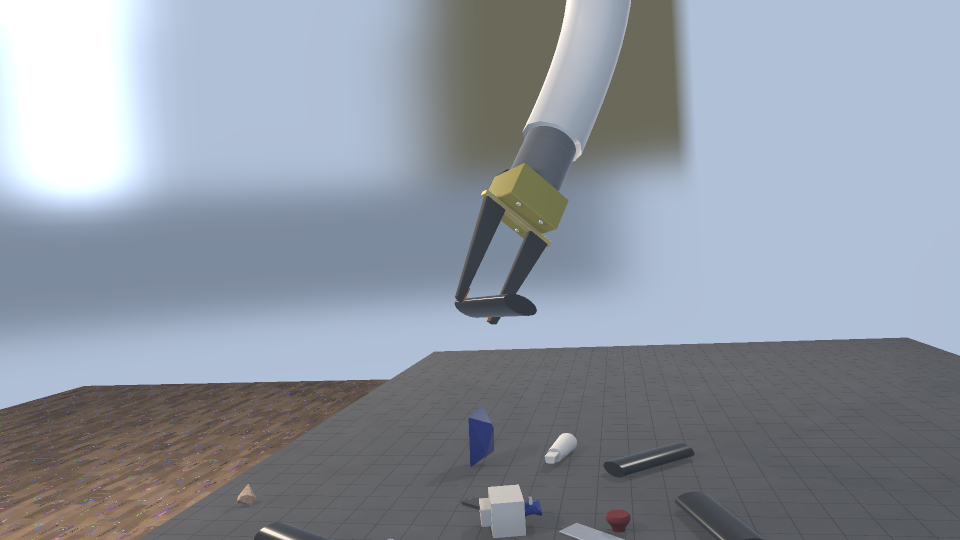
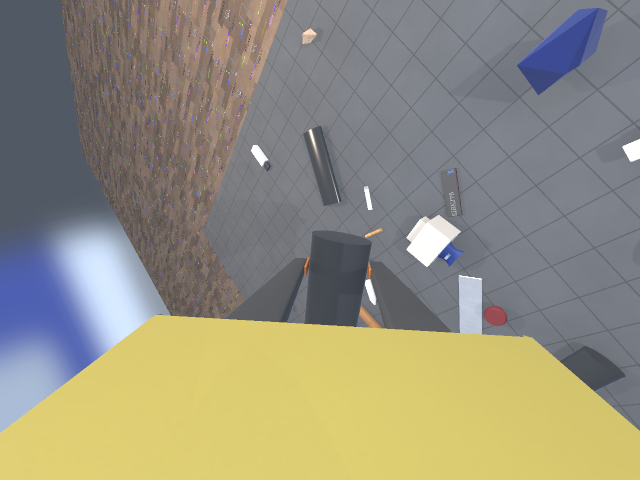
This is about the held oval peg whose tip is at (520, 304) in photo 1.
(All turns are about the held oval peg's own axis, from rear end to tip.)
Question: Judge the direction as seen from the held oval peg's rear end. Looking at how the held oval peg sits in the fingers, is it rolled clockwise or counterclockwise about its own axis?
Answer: clockwise
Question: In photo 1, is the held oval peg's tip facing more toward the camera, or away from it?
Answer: toward
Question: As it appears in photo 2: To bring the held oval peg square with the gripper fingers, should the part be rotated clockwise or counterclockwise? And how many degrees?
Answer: counterclockwise, 10.8°
